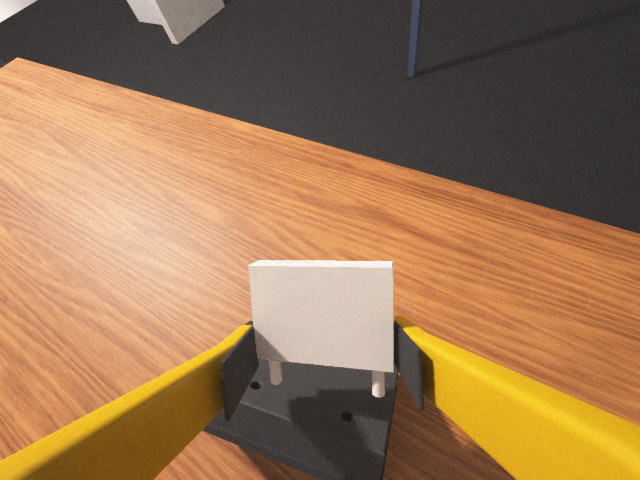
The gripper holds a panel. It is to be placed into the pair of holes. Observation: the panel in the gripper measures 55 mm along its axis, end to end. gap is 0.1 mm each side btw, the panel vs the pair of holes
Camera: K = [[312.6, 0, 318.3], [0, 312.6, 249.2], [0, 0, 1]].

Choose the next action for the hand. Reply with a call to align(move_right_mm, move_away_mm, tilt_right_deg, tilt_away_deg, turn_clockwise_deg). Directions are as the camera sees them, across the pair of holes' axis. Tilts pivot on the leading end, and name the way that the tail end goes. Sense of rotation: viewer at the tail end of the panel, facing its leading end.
align(-10.9, 6.2, 8, -5, 4)

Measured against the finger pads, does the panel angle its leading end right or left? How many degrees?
left, 1°

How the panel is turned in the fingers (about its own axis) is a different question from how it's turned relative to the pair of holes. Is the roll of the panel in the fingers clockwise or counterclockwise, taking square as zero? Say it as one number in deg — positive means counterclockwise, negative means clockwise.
-15

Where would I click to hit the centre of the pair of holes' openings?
[299, 399]

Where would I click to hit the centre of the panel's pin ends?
[325, 388]

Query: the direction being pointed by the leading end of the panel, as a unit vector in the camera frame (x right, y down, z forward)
[0.05, 0.99, 0.16]

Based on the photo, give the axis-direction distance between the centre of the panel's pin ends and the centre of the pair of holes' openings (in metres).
0.0128 m

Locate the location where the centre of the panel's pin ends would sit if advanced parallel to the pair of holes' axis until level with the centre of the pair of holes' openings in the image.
[322, 412]
